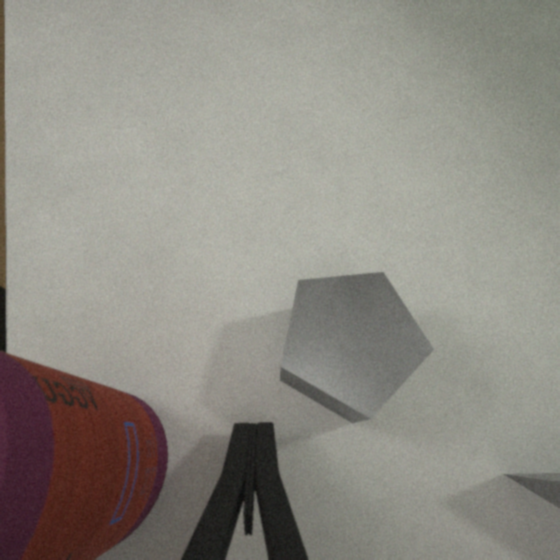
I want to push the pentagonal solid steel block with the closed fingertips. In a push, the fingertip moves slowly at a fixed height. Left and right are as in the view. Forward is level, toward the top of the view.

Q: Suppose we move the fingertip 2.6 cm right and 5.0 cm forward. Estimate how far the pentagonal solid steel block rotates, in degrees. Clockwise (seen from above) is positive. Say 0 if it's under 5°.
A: 38

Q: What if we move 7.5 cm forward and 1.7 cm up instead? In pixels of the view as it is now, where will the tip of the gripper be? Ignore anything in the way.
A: [256, 263]

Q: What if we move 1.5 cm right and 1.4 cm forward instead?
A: [288, 398]

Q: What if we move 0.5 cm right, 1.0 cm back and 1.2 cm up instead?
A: [264, 459]
